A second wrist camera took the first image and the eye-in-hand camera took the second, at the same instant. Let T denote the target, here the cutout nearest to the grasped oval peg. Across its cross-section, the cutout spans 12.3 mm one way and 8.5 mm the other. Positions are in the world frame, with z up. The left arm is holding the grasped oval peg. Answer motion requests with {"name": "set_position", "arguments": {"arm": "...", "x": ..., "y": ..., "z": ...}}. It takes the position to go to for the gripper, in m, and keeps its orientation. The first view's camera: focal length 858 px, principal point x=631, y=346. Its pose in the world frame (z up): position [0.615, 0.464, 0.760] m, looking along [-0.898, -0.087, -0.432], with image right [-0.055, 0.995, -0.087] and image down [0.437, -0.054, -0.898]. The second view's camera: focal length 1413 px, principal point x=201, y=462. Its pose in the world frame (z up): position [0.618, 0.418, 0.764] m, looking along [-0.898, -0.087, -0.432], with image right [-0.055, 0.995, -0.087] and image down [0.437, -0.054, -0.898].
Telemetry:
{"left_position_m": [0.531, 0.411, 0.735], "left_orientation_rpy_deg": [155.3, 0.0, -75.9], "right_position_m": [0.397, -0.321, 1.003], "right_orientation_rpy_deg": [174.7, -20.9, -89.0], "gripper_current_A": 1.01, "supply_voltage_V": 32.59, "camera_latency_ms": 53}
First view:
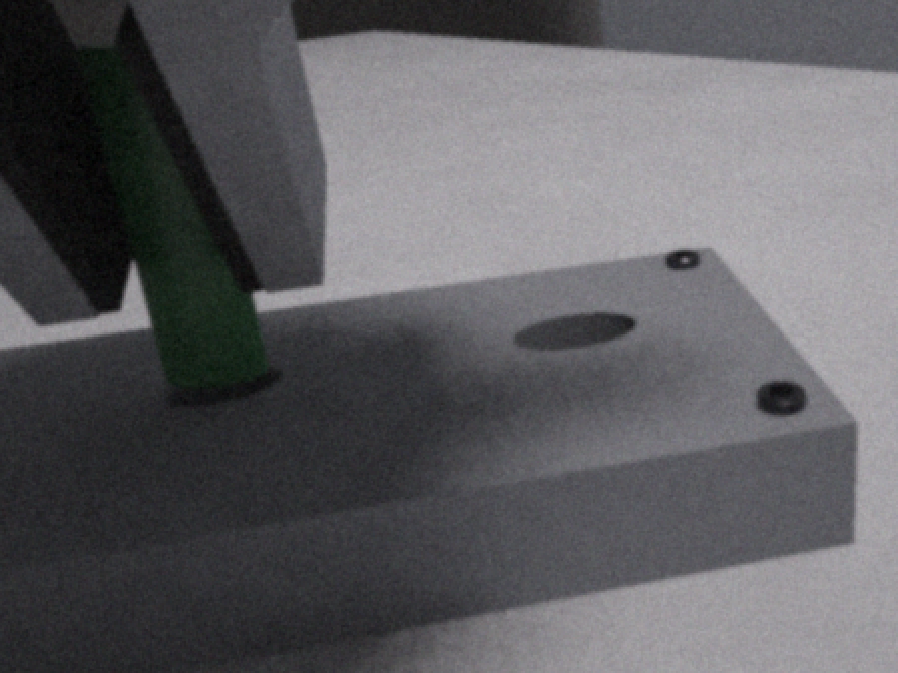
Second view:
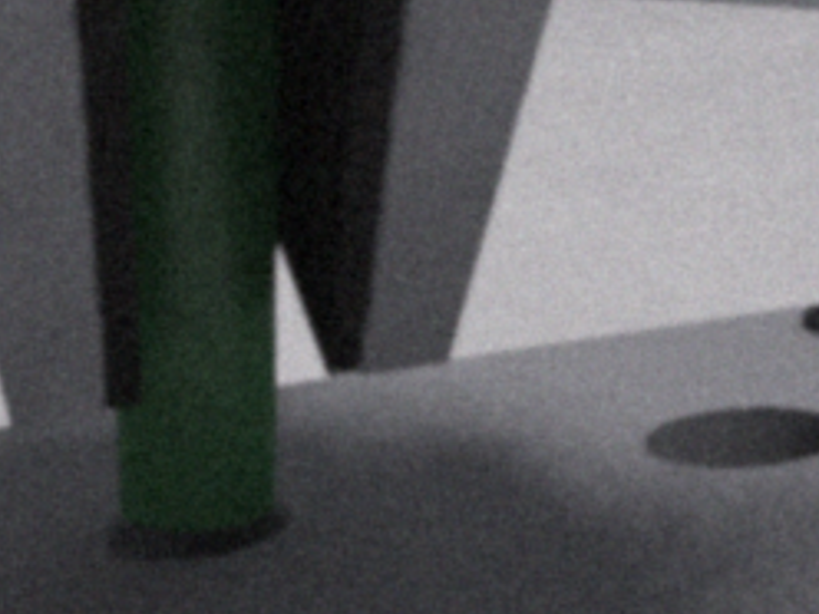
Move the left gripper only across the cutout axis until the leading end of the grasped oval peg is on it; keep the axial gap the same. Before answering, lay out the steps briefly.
Now at [0.531, 0.411, 0.735]
Move by [-0.001, 0.000, 0.000]
x: 0.531 - 0.001 = 0.530
y: 0.411 + 0.000 = 0.411
z: 0.735 + 0.000 = 0.735
=> {"name": "set_position", "arguments": {"arm": "left", "x": 0.530, "y": 0.411, "z": 0.735}}
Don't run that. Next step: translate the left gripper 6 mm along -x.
{"name": "set_position", "arguments": {"arm": "left", "x": 0.525, "y": 0.411, "z": 0.735}}
